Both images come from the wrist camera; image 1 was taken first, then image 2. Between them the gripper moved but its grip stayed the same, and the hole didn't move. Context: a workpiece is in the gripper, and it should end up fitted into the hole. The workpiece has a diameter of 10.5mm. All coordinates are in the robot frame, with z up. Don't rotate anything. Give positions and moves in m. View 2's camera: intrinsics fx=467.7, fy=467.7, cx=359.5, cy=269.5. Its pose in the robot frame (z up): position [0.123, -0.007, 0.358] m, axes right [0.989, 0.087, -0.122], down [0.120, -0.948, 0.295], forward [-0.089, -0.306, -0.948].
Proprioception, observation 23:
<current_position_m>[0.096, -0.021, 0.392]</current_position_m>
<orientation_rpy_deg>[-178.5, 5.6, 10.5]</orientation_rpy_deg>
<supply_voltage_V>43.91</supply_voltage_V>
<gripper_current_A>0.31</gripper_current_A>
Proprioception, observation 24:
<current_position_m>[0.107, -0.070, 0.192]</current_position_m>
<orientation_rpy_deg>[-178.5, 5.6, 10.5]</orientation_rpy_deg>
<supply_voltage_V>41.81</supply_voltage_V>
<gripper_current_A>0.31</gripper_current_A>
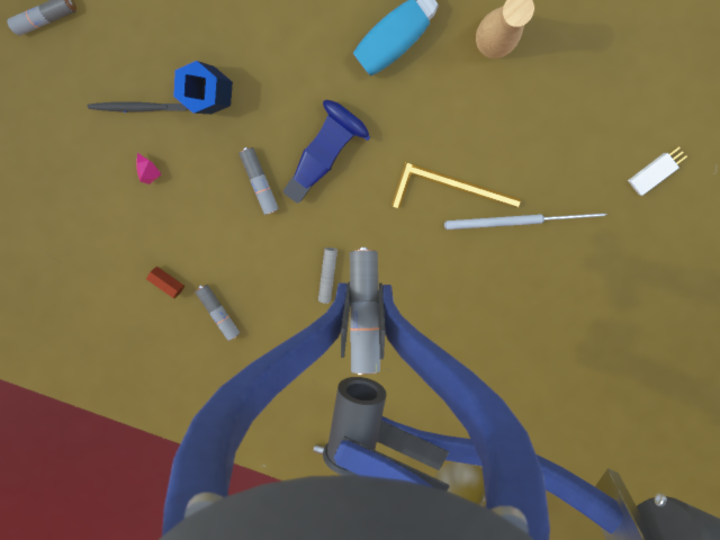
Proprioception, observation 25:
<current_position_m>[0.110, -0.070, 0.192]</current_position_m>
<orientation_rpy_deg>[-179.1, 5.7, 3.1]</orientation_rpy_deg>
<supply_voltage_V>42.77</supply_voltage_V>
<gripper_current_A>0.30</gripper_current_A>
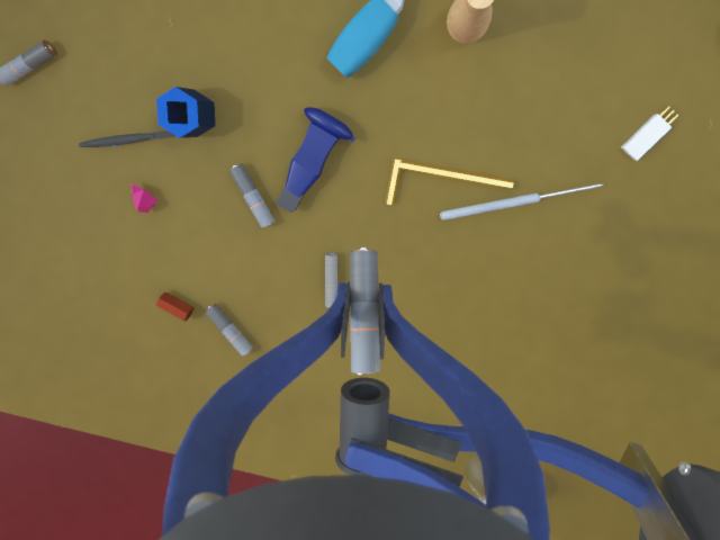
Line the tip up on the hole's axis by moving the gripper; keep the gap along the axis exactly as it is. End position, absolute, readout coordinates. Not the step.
[0.110, -0.070, 0.189]
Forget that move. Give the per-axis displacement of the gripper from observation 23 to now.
[0.014, -0.049, -0.200]
